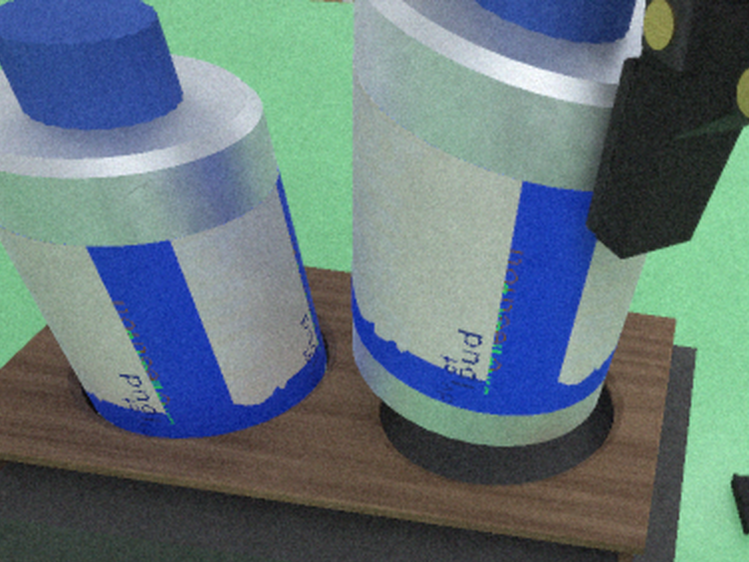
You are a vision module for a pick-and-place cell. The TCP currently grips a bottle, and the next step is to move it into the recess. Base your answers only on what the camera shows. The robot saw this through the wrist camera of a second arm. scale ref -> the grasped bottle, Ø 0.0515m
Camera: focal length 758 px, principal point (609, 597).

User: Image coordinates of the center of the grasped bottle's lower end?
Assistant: (480, 364)
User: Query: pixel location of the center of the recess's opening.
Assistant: (498, 399)
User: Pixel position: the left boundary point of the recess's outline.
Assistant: (378, 402)
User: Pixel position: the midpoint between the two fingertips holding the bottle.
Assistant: (516, 130)
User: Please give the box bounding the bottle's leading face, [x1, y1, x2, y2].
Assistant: [363, 293, 589, 445]
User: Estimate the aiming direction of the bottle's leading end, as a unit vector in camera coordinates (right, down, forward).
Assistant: [-0.27, 0.56, 0.79]
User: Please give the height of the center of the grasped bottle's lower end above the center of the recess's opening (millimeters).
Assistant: 13.1 mm
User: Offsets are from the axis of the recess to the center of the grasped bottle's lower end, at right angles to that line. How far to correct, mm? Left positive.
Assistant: -3.4 mm
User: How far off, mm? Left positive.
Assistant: 3.4 mm
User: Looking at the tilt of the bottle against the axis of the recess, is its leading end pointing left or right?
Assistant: Left
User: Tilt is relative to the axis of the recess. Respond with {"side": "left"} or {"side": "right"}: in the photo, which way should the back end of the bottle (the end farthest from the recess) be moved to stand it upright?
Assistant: {"side": "left"}
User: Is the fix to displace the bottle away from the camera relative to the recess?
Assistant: Yes
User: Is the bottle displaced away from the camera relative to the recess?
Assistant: No
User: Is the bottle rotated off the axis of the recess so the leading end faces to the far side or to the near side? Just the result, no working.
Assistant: Far side
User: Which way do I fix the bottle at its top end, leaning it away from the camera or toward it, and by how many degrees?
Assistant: Away from the camera, 4°
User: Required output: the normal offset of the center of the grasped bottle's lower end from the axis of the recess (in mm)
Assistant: 6.1 mm
